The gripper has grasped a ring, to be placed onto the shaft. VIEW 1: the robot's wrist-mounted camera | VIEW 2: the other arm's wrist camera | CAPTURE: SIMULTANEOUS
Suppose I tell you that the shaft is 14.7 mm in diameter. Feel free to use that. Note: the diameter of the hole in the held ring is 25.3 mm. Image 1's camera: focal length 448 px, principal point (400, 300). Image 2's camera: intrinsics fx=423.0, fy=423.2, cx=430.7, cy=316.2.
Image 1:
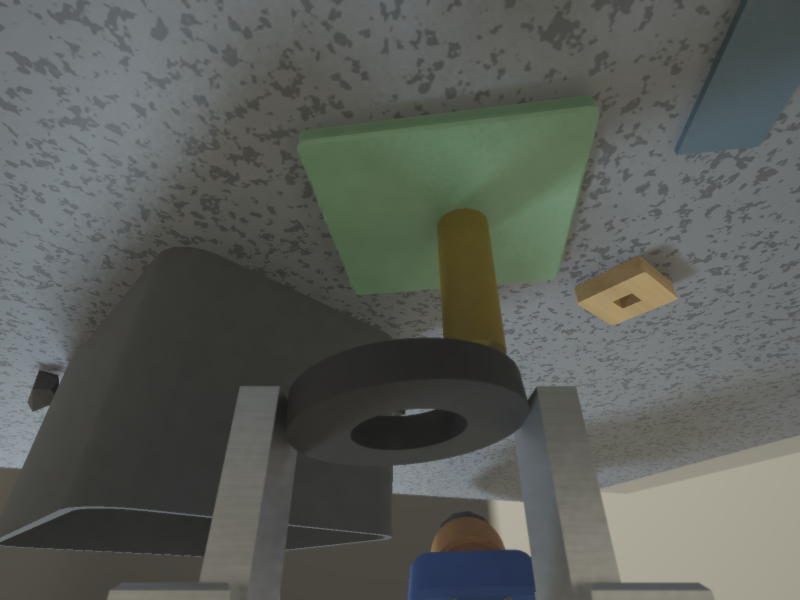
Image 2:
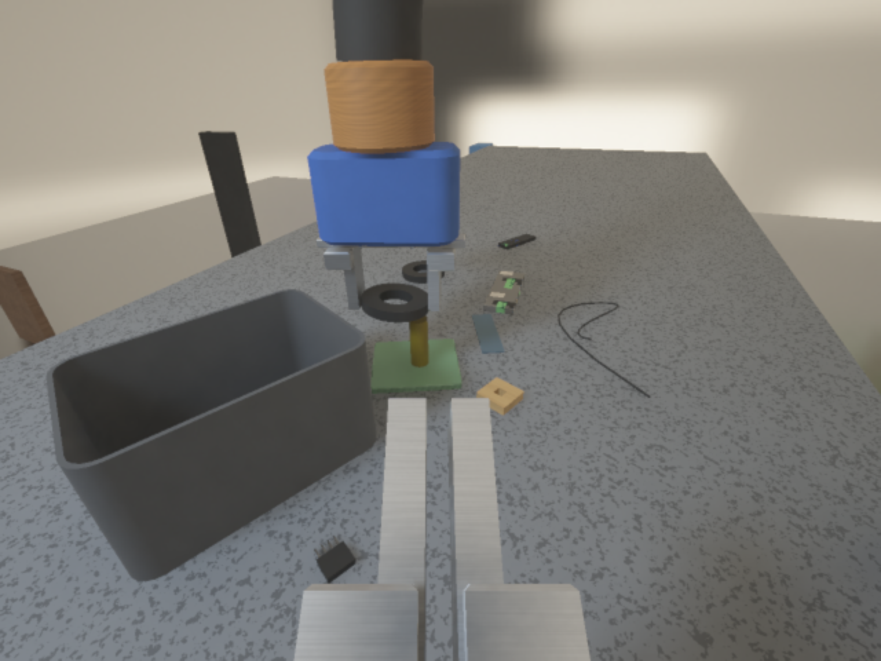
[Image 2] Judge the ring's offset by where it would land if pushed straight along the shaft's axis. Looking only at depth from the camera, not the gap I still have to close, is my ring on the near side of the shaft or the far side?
It's on the far side.
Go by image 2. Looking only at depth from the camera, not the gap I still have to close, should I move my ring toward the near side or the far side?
Toward the near side.
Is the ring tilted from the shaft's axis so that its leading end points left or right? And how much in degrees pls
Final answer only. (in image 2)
left, 5.6°
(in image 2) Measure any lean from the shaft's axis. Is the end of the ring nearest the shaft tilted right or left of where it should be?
left
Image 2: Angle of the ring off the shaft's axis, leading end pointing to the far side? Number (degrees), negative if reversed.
-1.0
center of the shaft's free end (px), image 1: (475, 354)
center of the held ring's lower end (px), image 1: (405, 395)
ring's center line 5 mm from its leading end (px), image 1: (407, 416)
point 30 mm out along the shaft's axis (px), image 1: (489, 488)
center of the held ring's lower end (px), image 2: (395, 306)
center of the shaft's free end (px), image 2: (418, 318)
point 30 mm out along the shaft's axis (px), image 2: (416, 283)
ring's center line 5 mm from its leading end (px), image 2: (395, 300)
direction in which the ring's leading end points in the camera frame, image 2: [-0.07, 0.88, 0.46]
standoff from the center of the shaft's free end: 1.02 cm
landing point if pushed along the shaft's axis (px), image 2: (396, 318)
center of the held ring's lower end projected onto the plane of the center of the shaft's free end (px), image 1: (405, 354)
